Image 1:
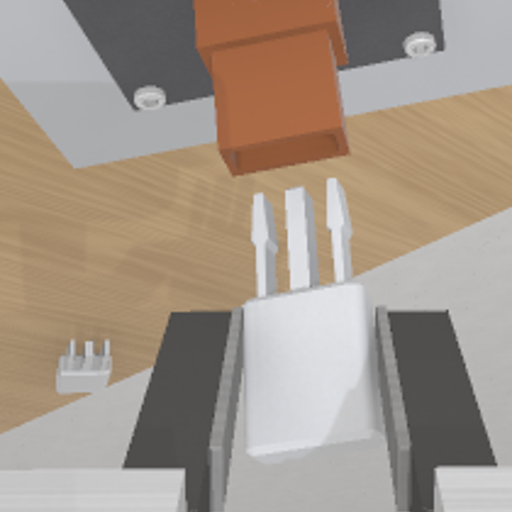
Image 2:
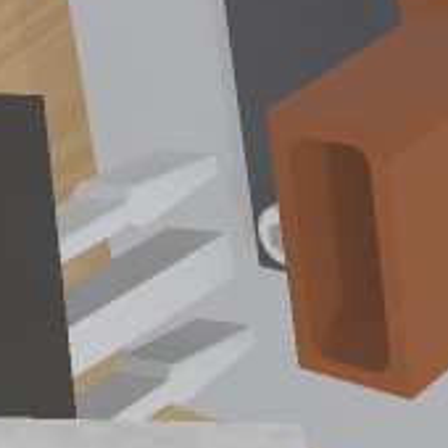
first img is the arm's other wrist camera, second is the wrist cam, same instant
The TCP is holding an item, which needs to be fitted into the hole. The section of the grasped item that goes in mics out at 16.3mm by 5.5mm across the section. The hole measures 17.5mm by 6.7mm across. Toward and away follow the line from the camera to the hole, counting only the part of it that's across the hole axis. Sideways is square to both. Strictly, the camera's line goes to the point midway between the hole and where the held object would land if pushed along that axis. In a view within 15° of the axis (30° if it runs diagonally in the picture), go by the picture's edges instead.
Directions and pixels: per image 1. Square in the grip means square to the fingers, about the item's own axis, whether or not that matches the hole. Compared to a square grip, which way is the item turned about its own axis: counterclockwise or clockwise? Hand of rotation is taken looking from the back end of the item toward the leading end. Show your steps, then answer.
Across its leading end, its midline runs from (258,201) to (340,184)
Square in the fingers, that would run from (255,195) to (341,190)
So it's rolled about 18° counterclockwise
Final answer: Counterclockwise

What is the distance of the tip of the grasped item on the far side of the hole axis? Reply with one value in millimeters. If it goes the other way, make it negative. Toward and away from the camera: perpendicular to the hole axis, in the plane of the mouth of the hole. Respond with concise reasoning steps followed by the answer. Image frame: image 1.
Image 1: leading end at (298,192), hole at (285,152)
Image 2: leading end at (205,248), hole at (339,256)
Let g be the gap along the axis, d the offset away from image 1's camera, and s the offset to the right in image 1
s ≈ 1.4 mm
In image 1 it looks 7.1 mm out along the axis: 0.87 g + 0.5 d = 7.1
In image 2 it looks -6.0 mm across the axis (down is positive): -0.75 d + 0.67 s = -6.0
Solving: g = 2.8 mm, d = 9.3 mm
Final answer: 9.3

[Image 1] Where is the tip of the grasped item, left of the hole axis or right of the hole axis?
Right

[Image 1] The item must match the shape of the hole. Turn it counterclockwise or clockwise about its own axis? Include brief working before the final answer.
Across its leading end, its midline runs from (258,201) to (340,184)
Matched to the hole, that would run from (256,198) to (341,186)
So it's rolled about 8° counterclockwise
Final answer: Clockwise

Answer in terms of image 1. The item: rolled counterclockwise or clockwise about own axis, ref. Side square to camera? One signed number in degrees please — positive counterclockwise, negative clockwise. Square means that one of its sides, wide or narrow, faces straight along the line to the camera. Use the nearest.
17

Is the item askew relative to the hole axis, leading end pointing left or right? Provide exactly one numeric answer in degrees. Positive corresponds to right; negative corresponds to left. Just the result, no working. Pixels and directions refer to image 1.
3

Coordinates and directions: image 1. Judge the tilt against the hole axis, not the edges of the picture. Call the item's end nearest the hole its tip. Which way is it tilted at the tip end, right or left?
right

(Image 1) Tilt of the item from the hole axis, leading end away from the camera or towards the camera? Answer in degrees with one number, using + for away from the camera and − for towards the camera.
0
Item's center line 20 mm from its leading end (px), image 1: (306,305)
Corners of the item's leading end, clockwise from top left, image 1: (252,194), (335,177), (344,190), (264,207)
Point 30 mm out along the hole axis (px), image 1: (305,328)
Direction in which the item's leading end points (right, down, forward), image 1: [-0.07, -0.83, 0.55]
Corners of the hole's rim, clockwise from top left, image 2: (284,132), (368,148), (392,378), (312,355)
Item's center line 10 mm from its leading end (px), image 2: (113,304)
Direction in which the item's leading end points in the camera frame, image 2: [0.71, -0.35, 0.61]
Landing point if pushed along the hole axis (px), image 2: (229,231)
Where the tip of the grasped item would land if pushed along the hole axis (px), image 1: (297,178)
